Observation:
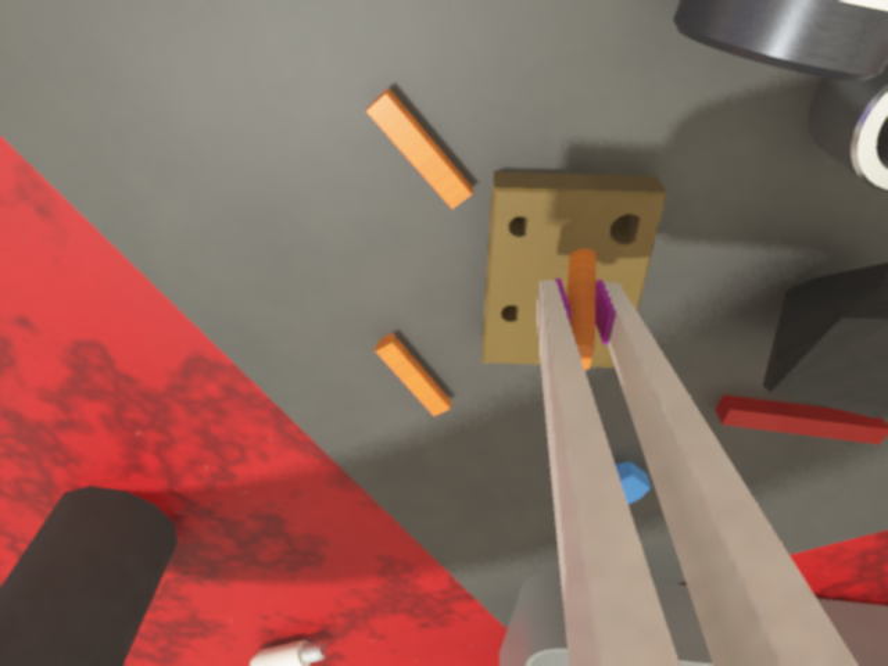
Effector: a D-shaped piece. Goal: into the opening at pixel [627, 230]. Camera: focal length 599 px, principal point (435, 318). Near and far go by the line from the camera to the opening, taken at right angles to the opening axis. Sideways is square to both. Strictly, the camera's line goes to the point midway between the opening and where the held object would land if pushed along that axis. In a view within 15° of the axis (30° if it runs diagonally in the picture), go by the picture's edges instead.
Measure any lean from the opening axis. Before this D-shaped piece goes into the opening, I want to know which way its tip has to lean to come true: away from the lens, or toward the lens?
Away from the lens
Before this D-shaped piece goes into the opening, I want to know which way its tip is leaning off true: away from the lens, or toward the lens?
Toward the lens
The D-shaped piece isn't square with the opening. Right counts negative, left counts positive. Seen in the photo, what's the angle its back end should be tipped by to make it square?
-11.5°
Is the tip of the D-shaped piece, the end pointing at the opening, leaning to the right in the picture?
Yes
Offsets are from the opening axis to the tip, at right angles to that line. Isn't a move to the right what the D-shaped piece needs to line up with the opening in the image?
Yes
